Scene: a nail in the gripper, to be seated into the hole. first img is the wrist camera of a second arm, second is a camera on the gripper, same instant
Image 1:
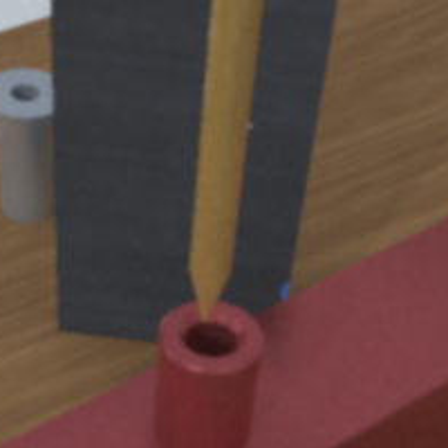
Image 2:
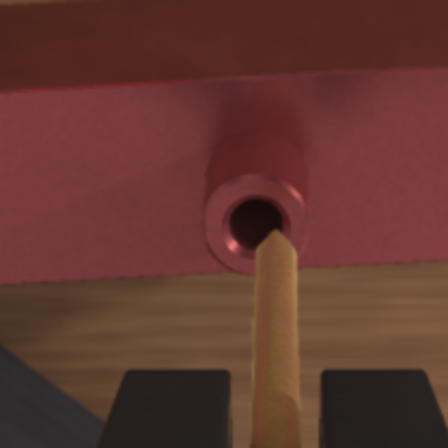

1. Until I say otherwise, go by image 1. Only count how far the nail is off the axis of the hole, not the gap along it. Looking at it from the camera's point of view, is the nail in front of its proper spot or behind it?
front
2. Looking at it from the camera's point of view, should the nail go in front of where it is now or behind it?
behind
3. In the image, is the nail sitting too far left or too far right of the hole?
Left
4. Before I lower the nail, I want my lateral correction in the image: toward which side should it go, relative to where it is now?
The right.
